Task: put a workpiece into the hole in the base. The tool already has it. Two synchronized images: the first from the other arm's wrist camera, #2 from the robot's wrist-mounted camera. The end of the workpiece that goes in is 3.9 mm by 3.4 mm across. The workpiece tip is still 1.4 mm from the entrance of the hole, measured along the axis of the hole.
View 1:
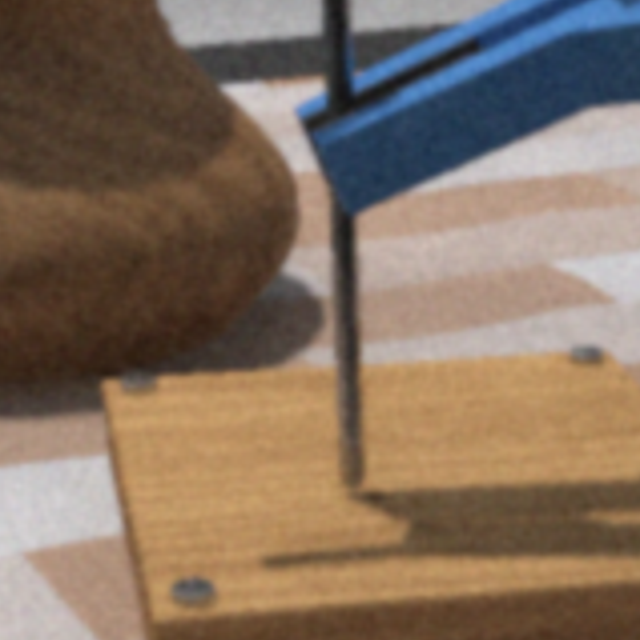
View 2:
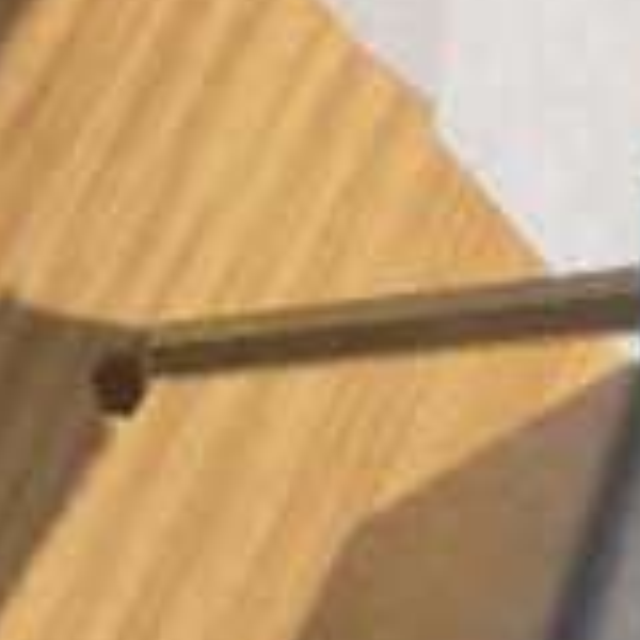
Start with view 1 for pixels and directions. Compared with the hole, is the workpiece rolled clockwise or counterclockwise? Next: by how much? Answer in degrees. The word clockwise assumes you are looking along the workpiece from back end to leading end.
2° counterclockwise
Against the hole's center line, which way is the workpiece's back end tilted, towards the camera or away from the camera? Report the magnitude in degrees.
8° away
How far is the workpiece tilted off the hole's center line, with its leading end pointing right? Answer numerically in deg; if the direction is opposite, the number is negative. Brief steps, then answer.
Leading end at x=353, y=484
50 mm back along its center line: x=340, y=113
If it were straight, that would be at x=350, y=121
The difference has a component of 10.0 px left
At about 7.69 px/mm, that's 10.0 / 7.69 = 1.3 mm
Its back end leans asin(1.3 / 50) = 1° that way, so its leading end points right
=> 1
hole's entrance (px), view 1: x=374, y=494
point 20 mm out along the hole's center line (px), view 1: x=373, y=359
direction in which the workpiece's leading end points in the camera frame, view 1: [0.02, 0.91, 0.41]
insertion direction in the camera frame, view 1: [0.00, 0.85, 0.53]
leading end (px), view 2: x=164, y=353
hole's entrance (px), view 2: x=119, y=383
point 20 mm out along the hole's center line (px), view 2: x=360, y=322
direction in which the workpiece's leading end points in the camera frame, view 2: [-0.83, 0.11, 0.55]
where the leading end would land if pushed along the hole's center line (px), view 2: x=148, y=357
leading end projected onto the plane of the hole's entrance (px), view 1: x=353, y=494
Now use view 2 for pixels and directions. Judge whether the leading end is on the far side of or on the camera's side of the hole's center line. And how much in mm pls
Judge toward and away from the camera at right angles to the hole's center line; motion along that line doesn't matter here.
2.8 mm to the far side
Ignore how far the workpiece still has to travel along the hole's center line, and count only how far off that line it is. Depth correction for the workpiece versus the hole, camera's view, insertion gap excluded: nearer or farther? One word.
nearer
